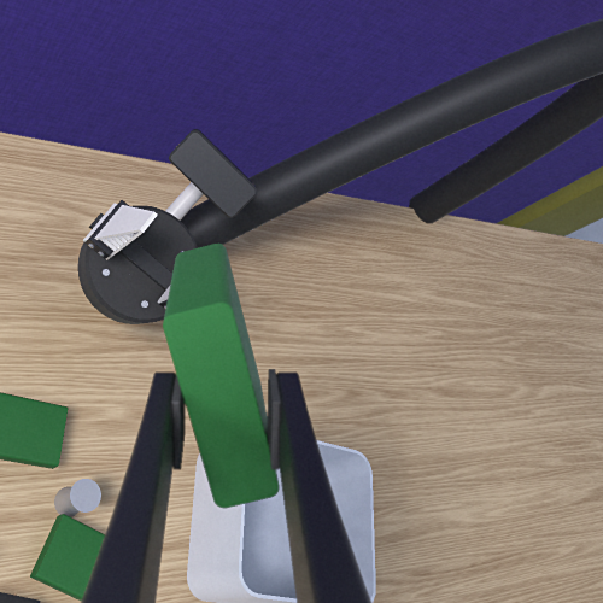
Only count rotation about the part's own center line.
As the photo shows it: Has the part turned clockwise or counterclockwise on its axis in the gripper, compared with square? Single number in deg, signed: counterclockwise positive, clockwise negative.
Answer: 14
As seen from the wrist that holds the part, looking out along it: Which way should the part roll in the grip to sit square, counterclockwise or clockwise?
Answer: clockwise
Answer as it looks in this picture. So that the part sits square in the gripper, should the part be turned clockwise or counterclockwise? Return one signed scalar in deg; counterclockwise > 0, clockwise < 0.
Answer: -14
